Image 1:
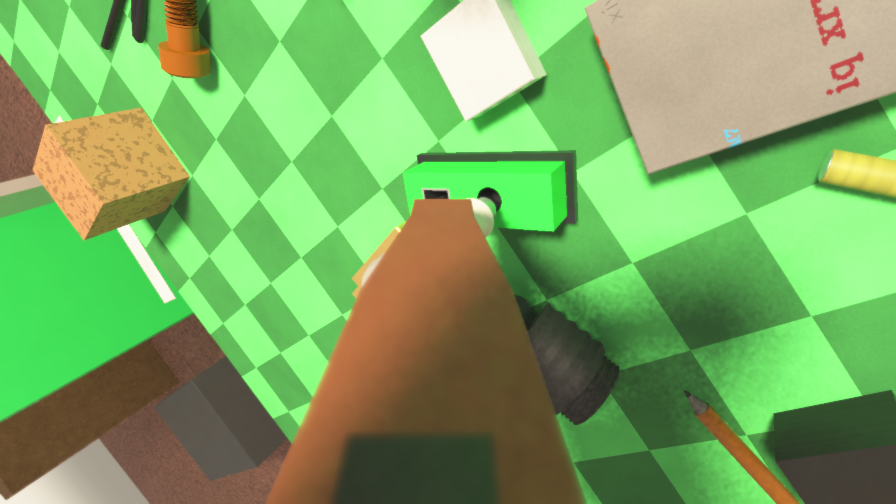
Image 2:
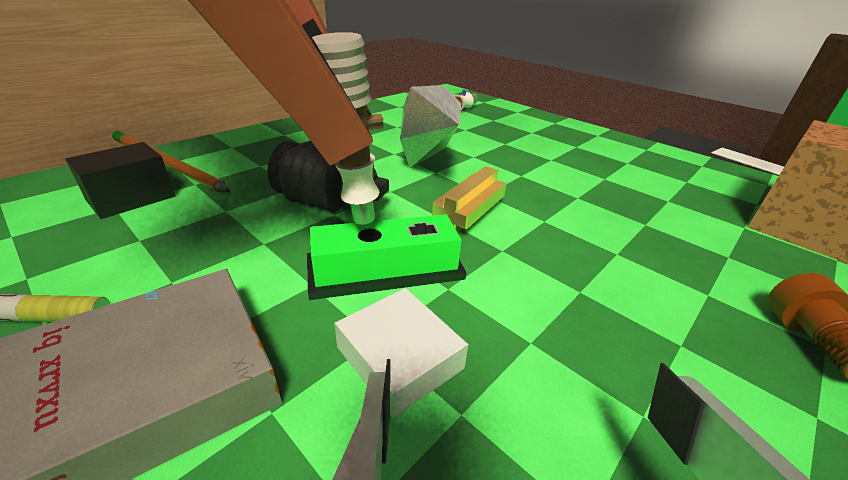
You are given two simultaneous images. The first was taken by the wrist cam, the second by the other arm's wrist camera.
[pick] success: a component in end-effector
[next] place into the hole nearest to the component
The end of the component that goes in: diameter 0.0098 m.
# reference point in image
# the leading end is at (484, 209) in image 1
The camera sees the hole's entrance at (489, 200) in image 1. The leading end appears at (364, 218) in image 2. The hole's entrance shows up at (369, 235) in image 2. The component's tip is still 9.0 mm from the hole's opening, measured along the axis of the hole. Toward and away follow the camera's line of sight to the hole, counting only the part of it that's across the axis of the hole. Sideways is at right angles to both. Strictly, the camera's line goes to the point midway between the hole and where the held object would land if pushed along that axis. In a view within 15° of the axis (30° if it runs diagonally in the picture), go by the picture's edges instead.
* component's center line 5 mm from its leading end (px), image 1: (480, 213)
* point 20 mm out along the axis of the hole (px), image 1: (466, 217)
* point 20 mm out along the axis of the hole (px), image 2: (368, 197)
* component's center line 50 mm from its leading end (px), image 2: (346, 108)
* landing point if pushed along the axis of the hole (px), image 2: (364, 235)
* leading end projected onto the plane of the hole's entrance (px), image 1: (494, 201)
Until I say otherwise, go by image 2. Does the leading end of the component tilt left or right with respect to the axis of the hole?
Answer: right
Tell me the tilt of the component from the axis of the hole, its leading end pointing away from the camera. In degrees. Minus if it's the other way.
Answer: 2.8
